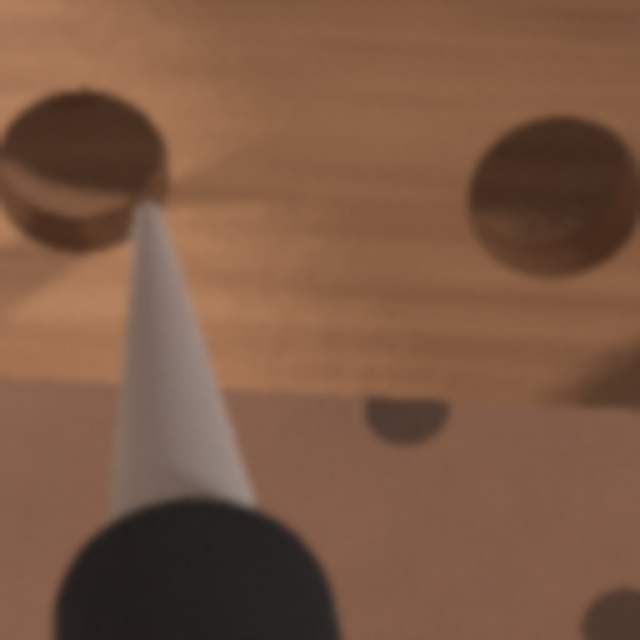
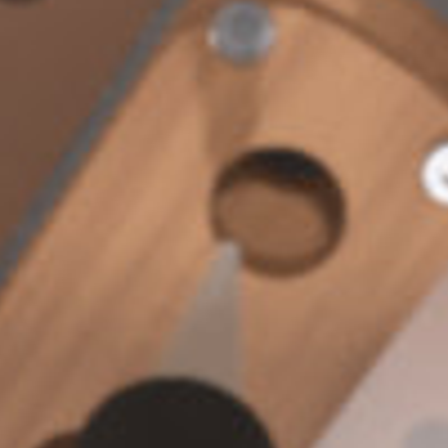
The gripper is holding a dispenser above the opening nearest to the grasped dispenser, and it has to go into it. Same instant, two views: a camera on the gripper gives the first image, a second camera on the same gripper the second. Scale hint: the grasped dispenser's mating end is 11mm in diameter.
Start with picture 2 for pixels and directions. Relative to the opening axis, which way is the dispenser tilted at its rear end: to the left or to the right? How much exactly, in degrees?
Right, 1°
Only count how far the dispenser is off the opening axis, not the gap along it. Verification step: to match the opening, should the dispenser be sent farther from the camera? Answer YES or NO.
NO
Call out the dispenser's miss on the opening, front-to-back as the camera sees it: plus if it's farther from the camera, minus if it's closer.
+4.4 mm
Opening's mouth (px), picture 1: (81, 172)
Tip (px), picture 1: (148, 215)
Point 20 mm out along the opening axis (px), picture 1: (89, 294)
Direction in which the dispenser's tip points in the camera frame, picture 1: [0.00, -0.27, 0.96]
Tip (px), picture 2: (228, 250)
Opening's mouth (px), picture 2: (277, 213)
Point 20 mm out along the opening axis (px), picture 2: (262, 279)
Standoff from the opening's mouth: 2.4 mm
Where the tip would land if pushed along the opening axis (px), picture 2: (231, 243)
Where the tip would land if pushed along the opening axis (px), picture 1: (146, 201)
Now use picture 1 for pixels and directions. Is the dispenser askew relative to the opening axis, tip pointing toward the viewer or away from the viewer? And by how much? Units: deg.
Away, 1°
